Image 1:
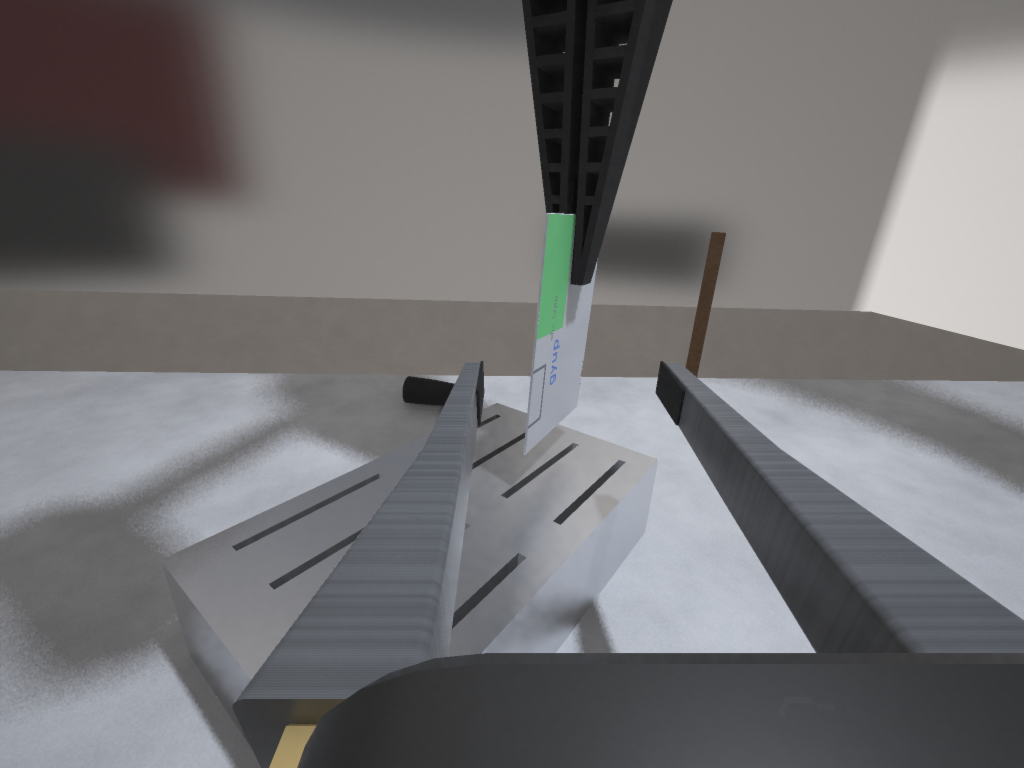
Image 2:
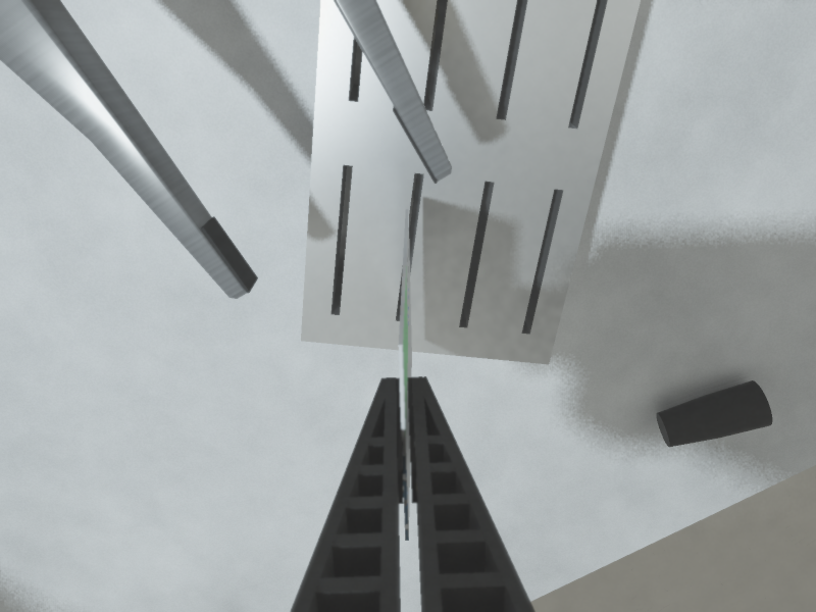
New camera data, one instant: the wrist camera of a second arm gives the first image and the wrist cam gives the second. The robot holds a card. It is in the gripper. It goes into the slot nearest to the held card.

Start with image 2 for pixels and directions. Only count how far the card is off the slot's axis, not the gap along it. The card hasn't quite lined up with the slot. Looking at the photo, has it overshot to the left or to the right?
It has overshot to the left.

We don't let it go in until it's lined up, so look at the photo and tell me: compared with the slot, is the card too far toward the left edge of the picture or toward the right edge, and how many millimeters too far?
Toward the left edge, 0.7 mm

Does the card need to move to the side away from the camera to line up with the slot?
No

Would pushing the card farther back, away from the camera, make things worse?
Yes

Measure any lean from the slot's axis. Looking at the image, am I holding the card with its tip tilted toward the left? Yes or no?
No

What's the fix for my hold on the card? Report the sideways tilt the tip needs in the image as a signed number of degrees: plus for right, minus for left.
-2°

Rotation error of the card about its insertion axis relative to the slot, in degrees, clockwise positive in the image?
-8

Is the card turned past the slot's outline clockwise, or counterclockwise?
counterclockwise
